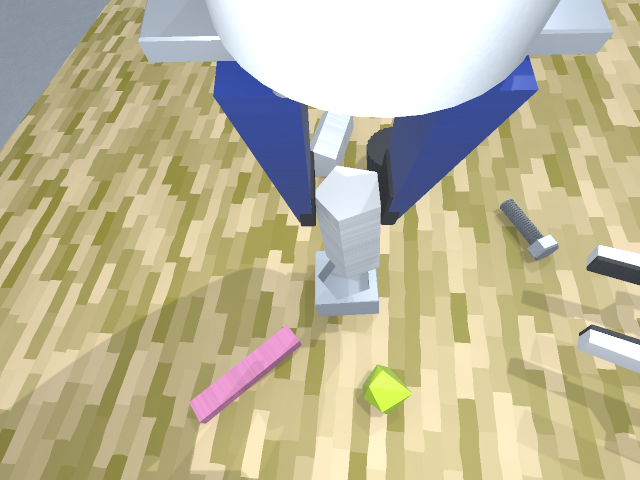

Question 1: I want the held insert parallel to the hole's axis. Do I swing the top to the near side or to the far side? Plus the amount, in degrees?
0°
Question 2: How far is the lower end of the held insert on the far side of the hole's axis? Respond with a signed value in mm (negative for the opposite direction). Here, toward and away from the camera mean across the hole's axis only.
-5.1
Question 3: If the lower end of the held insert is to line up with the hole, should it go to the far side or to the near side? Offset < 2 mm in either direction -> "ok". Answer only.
far side
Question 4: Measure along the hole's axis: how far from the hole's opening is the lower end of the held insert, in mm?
34.3 mm
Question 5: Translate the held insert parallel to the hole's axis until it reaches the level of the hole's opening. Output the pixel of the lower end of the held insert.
(357, 281)
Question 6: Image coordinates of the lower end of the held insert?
(354, 253)
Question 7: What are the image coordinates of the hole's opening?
(345, 274)
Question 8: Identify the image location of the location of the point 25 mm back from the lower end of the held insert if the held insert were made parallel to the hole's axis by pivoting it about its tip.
(352, 228)
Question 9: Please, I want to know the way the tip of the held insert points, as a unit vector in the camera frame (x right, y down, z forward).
[0.11, 0.53, 0.84]
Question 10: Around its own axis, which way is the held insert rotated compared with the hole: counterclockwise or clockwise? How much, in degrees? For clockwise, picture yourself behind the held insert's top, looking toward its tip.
0°
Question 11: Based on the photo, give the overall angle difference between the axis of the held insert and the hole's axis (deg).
0°
